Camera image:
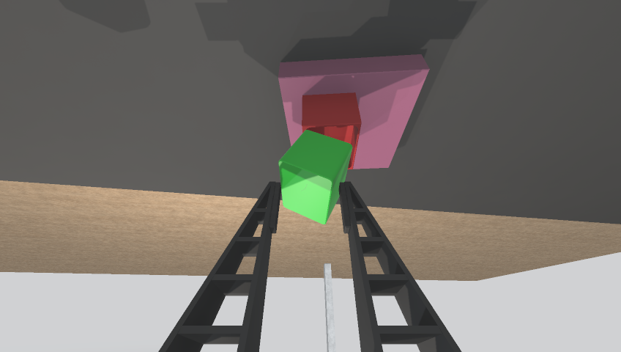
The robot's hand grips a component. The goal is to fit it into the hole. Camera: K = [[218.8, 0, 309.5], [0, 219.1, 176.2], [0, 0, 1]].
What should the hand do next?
Tilt the component's tail end 25.5° to the right and 12.3° further from the camera, pivoting on its leading end. Roll it 3.1° anticlockwise, as seen from its tail end. Move the component 3.6 mm to the right and 6.5 mm further from the camera. Then guide it straight in.
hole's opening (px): [330, 150]
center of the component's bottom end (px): [325, 162]
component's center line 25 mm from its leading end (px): [304, 194]
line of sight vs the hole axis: 49.8°
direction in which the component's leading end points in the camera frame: [0.44, -0.66, 0.61]
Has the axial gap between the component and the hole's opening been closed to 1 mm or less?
no
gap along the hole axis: 13.7 mm
